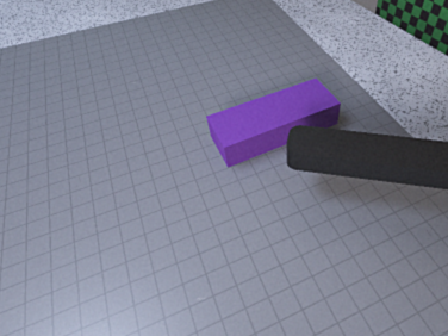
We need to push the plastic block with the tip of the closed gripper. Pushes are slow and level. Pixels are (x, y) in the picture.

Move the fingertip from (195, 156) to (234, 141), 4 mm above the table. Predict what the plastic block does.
It slides along with almost no turn.
